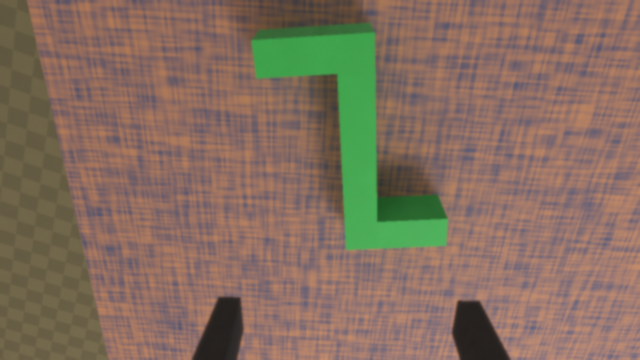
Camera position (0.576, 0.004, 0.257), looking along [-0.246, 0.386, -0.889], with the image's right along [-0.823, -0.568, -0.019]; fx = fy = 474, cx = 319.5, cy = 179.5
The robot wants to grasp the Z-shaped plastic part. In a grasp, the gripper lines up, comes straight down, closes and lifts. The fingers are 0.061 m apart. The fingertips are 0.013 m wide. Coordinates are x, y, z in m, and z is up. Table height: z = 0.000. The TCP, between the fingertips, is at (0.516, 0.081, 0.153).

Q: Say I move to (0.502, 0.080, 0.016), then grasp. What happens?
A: It's held firmly, and lifts cleanly.

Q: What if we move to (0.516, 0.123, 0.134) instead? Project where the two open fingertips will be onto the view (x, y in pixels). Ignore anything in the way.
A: (192, 347) and (361, 350)

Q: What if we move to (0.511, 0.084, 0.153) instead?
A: (251, 327) and (459, 330)

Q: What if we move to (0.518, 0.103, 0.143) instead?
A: (205, 329) and (392, 332)

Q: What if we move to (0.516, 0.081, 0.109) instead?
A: (262, 229) and (426, 231)

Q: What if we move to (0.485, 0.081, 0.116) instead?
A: (329, 280) and (493, 283)

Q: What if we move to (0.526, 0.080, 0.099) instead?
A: (244, 201) and (403, 203)

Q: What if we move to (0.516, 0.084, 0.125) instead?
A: (251, 260) and (429, 263)
